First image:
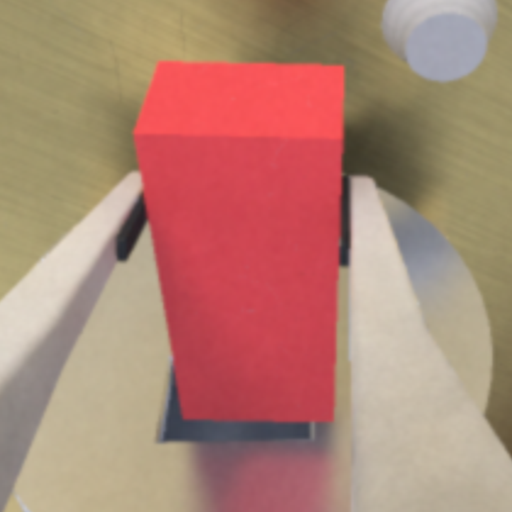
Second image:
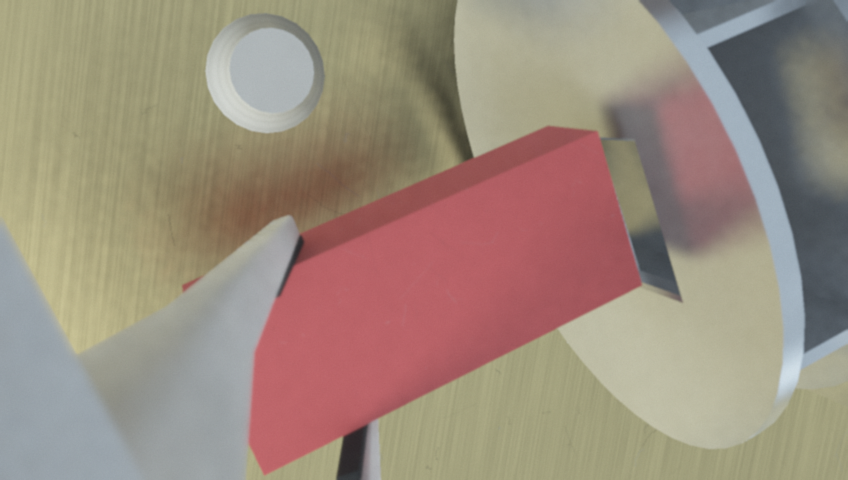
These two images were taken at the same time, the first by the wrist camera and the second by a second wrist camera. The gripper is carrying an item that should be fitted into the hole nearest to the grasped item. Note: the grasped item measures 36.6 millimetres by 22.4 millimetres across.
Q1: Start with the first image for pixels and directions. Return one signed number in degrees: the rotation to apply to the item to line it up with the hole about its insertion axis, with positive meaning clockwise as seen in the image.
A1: -2
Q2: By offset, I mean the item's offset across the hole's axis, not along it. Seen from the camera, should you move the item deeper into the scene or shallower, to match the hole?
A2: Deeper
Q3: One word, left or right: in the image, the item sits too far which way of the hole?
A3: right
